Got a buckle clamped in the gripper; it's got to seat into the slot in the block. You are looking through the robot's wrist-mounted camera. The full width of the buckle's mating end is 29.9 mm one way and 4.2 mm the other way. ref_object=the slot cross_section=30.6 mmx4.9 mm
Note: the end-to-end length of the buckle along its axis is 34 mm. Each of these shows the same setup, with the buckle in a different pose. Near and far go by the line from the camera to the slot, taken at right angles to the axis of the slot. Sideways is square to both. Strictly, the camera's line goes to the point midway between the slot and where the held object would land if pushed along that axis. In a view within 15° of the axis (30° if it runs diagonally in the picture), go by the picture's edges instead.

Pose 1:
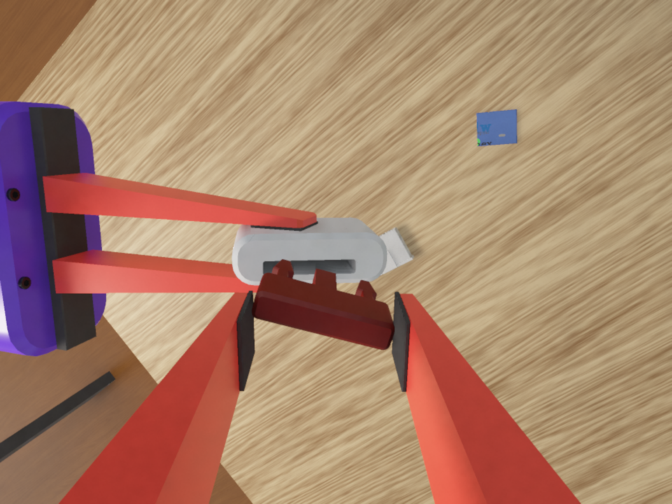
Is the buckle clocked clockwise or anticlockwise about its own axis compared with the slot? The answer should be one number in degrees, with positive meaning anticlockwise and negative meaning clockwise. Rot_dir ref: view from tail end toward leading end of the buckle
-15
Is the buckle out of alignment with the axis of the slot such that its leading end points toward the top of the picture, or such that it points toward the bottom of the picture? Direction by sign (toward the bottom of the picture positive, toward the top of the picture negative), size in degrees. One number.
-3
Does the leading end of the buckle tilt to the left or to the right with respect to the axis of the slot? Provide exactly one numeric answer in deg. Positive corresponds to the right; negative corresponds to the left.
7
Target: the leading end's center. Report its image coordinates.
(324, 276)
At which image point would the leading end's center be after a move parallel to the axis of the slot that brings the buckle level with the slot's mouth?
(317, 261)

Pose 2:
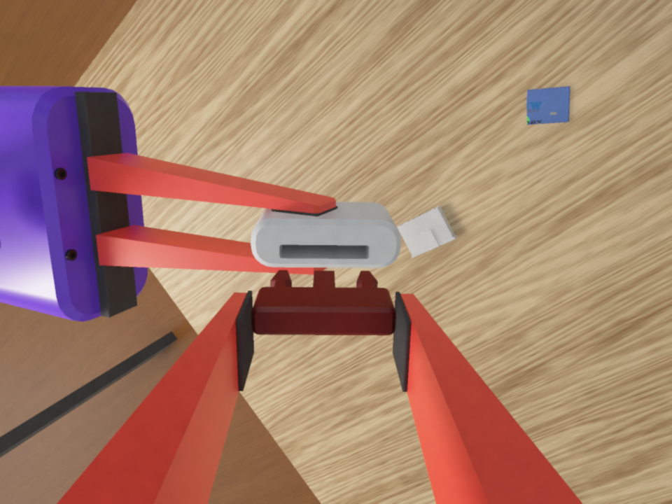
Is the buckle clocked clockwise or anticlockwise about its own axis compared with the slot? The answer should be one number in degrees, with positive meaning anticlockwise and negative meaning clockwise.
0
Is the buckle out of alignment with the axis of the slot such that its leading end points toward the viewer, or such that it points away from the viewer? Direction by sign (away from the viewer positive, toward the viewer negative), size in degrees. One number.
0
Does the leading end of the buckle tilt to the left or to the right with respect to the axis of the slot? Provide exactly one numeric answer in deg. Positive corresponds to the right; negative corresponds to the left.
0
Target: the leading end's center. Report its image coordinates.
(324, 276)
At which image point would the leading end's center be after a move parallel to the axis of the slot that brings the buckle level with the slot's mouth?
(324, 251)

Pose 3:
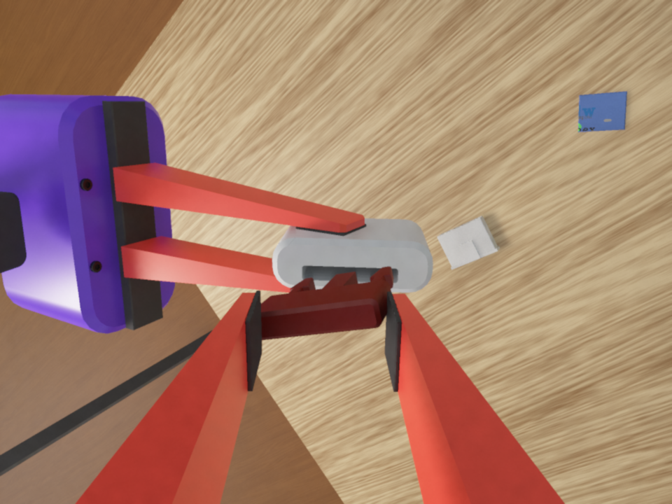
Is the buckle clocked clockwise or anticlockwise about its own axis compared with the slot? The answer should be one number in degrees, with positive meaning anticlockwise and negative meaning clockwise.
14
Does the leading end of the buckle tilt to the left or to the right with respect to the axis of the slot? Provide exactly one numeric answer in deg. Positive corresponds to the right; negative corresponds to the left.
13
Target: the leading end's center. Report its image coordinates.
(347, 279)
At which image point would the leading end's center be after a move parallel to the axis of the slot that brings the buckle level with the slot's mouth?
(349, 264)

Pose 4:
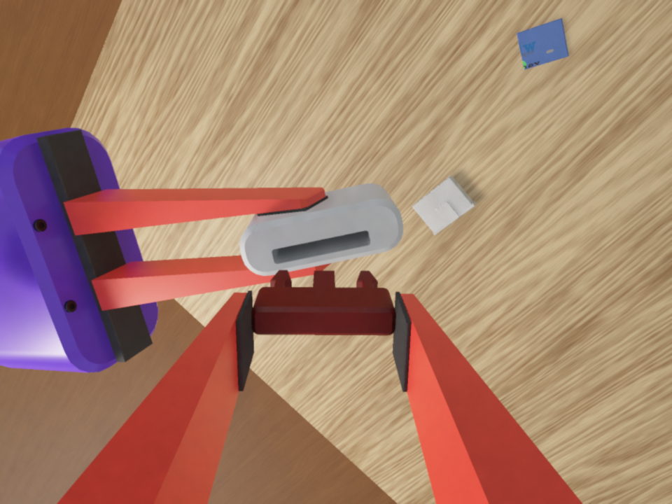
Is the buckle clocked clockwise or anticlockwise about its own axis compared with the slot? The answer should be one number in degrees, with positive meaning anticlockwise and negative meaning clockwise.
-13
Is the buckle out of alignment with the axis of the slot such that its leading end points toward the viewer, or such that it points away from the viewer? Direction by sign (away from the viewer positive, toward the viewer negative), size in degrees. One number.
0
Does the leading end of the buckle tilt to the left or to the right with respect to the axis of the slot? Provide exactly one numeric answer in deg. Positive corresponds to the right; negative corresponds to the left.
0
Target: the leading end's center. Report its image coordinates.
(324, 276)
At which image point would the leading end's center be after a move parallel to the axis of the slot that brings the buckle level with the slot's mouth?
(324, 265)

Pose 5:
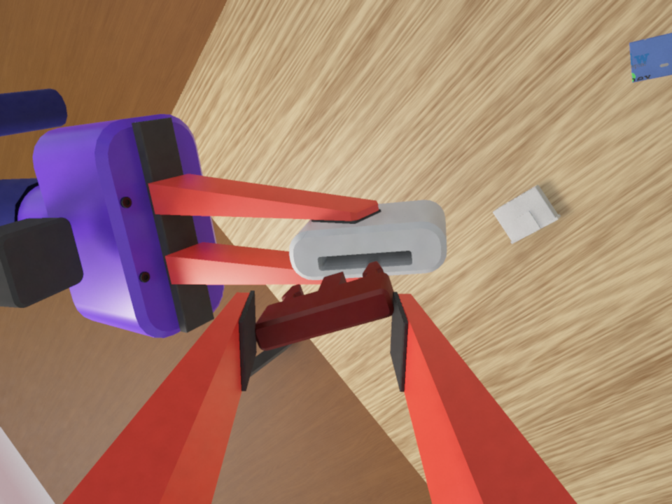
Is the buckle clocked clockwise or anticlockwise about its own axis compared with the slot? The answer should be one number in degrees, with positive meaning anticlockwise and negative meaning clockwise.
12
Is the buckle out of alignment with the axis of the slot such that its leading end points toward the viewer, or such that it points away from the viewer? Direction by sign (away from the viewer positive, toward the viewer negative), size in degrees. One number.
5
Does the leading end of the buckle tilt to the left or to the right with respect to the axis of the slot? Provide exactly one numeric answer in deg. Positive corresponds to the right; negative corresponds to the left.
-3
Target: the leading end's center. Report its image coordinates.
(335, 280)
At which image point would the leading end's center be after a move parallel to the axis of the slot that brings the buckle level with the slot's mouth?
(345, 261)

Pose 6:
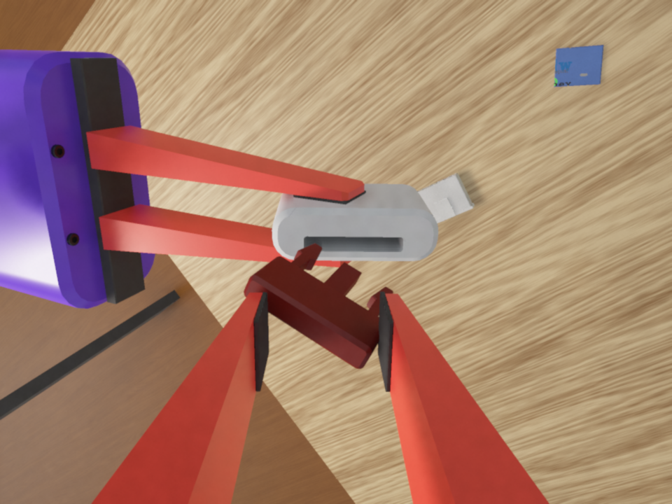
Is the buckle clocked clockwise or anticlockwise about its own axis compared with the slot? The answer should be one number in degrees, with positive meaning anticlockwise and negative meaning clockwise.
-25
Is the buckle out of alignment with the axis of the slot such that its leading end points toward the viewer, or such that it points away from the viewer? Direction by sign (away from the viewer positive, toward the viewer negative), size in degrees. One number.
3
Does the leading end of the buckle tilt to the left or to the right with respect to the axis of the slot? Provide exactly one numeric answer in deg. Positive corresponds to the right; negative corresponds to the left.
21
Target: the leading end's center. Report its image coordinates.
(350, 272)
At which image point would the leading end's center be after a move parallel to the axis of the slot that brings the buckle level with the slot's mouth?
(348, 256)

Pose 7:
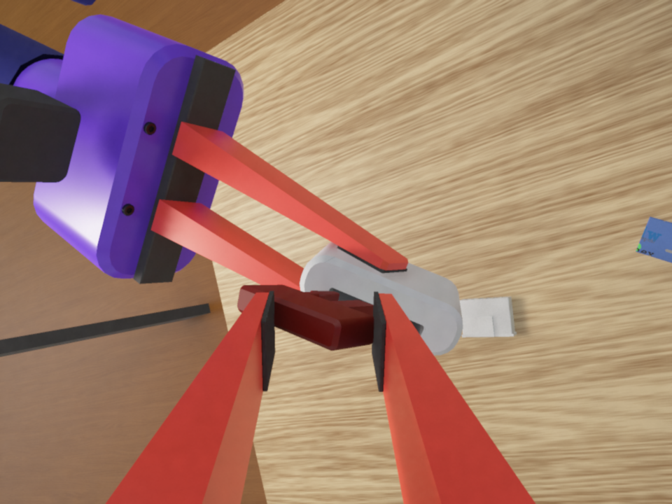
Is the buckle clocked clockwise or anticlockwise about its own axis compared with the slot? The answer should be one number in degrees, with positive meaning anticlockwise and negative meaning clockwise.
13
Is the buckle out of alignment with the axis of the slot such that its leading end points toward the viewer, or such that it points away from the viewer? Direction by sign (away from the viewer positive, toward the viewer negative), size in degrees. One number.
1
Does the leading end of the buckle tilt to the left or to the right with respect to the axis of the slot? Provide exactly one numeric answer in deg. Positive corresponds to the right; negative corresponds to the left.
31
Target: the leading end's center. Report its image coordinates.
(366, 309)
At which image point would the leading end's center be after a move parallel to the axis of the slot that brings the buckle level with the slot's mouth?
(370, 300)
